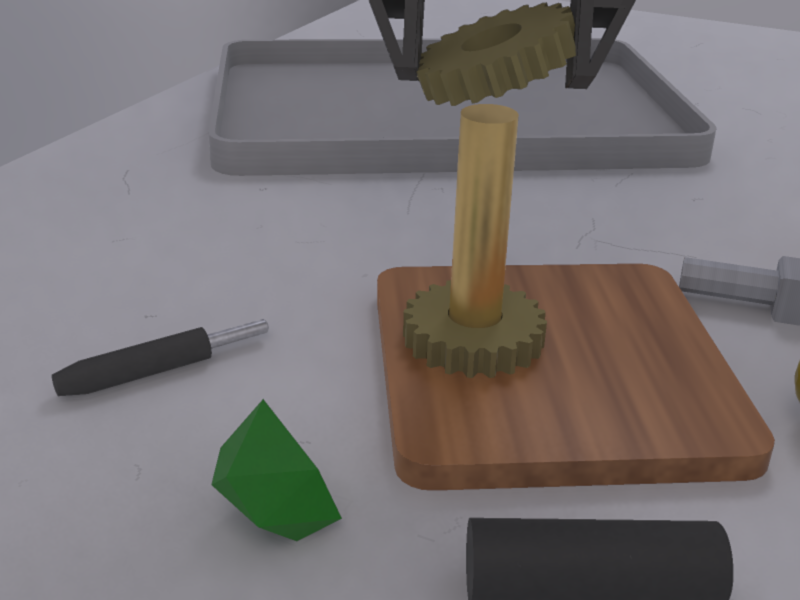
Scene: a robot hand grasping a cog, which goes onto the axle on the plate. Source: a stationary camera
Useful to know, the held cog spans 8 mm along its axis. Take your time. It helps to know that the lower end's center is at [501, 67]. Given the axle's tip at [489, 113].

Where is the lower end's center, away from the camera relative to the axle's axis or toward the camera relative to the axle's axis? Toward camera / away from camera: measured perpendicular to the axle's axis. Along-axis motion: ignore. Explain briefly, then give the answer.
Lower end at [501, 67], axle at [489, 113]
Gap along the axis ≈ 10.7 mm
Pushed straight on, it lands at [497, 111]
Its miss has a component of 2.2 px away from the camera
Scale that way ≈ 1.43 px/mm
Offset = 2.2 / 1.43 = 1.5 mm
=> Away
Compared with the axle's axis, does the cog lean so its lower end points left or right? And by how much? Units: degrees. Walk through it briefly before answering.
Lower end at [501, 67]
10 mm back along its center line: [488, 27]
If it were straight, that would be at [504, 24]
The difference has a component of 16.1 px left
At about 4.42 px/mm, that's 16.1 / 4.42 = 3.6 mm
Its upper end leans asin(3.6 / 10) = 21° that way, so its lower end points right
=> 21 degrees right
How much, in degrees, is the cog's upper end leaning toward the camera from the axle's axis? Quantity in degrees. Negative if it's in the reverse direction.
2
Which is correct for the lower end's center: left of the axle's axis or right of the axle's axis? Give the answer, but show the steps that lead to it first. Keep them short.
Lower end at [501, 67], axle at [489, 113]
Gap along the axis ≈ 10.7 mm
Pushed straight on, it lands at [497, 111]
Its miss has a component of 7.9 px right
Scale that way ≈ 4.24 px/mm
Offset = 7.9 / 4.24 = 1.9 mm
=> Right
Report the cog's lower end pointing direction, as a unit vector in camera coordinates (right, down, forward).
[0.34, 0.81, 0.47]
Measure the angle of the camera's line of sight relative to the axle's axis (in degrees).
71
